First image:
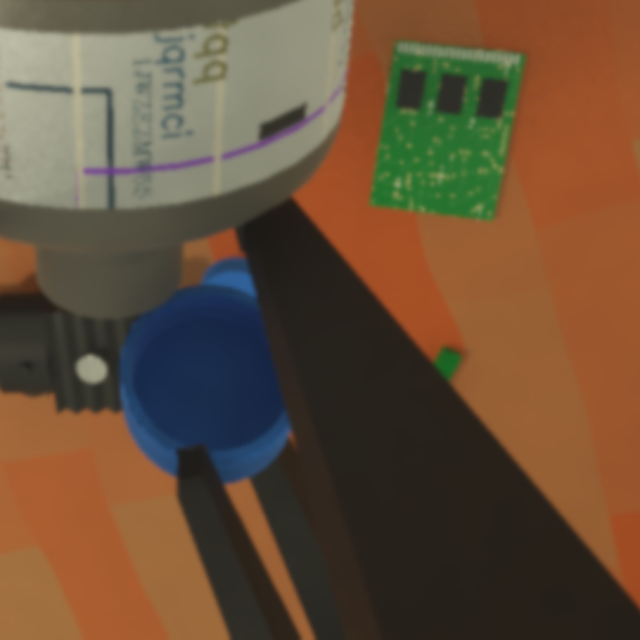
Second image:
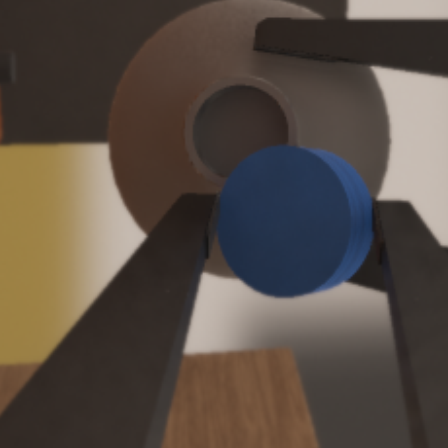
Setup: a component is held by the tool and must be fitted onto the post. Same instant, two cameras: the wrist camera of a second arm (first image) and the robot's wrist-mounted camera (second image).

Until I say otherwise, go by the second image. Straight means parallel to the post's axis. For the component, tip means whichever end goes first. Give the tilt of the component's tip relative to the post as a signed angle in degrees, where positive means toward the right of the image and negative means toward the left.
+26°
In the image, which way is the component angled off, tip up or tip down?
Tip down
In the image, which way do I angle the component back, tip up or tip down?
Tip up
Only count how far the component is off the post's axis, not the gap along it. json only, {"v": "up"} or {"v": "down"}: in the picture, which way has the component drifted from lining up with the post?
{"v": "down"}
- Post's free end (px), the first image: [109, 271]
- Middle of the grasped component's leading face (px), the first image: [211, 368]
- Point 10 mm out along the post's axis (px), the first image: [110, 320]
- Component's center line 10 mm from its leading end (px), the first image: [208, 391]
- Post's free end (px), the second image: [240, 132]
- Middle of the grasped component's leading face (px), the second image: [308, 219]
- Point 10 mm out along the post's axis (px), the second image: [237, 130]
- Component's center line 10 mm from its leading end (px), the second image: [284, 220]
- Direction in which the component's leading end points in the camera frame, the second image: [0.44, 0.10, 0.89]
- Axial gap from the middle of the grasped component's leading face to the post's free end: 6.1 mm
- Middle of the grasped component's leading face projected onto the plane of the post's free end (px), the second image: [307, 217]
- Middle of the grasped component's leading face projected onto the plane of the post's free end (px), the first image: [212, 336]
